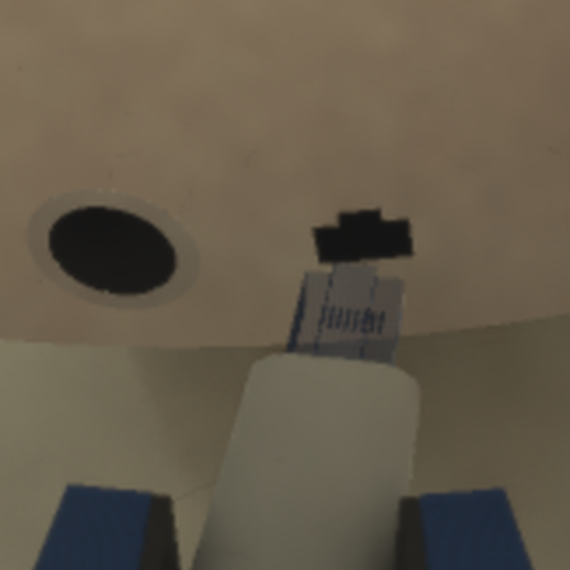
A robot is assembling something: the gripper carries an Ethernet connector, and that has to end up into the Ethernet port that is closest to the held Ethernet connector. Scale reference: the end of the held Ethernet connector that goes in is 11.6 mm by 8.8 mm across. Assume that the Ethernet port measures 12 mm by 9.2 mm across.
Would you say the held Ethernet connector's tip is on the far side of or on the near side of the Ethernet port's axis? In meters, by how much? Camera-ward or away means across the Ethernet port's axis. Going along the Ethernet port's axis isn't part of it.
Far side, 0.0007 m

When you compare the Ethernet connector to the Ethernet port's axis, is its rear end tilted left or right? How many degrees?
Left, 8 degrees

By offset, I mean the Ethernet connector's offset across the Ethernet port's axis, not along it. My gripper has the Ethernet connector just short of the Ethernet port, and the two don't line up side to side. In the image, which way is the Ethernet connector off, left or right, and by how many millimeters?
Left, 1.1 mm

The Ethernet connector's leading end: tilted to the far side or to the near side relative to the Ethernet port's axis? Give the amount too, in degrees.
Near side, 5 degrees

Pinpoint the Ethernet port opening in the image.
(363, 242)

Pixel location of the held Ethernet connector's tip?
(355, 290)

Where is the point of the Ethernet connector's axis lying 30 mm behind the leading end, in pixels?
(311, 498)

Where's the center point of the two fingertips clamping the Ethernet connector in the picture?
(286, 563)

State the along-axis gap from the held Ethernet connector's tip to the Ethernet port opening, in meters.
0.0081 m

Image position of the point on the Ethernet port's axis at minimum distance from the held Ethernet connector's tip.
(364, 286)

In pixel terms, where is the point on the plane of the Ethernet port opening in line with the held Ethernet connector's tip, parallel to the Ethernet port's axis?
(354, 246)
